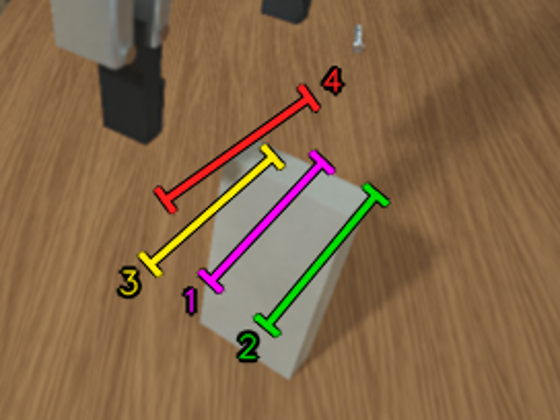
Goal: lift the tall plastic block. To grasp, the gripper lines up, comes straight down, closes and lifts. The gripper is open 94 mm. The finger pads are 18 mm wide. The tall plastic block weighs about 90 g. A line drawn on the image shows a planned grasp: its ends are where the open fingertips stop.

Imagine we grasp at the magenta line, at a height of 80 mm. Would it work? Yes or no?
Yes
